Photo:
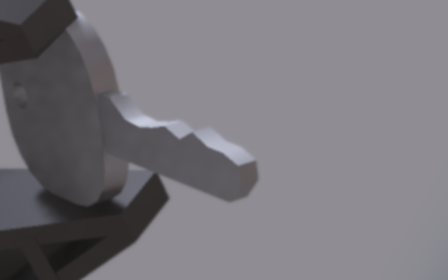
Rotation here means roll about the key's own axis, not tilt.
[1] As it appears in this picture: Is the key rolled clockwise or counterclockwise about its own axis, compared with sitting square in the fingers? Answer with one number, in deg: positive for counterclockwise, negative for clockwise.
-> -18

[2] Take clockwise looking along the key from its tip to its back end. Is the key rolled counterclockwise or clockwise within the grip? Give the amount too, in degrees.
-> 18° clockwise

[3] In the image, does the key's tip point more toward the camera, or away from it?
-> toward
